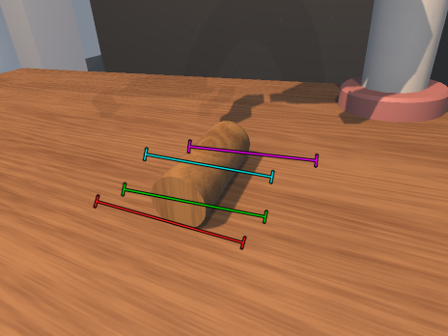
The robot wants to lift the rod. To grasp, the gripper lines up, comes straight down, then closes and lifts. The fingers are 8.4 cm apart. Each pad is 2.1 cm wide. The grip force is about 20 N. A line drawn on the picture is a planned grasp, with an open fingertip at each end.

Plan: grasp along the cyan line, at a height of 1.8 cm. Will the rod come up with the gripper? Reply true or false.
true
